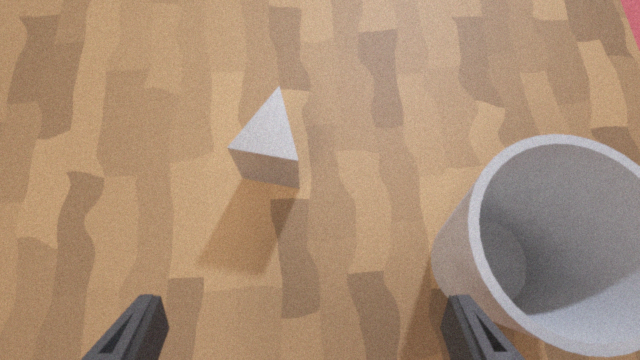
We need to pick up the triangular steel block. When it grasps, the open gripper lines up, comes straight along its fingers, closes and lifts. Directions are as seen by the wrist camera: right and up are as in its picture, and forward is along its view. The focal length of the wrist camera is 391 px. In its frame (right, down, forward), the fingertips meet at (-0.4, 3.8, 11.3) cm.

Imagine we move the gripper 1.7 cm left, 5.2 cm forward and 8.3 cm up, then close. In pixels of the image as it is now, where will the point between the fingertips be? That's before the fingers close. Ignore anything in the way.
(270, 71)

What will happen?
The fingers miss it, and close on air.

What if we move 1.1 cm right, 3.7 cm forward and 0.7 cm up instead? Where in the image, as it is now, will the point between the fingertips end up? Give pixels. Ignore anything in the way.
(337, 260)

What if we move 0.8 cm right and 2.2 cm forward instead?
(332, 289)

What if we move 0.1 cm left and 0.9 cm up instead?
(304, 278)
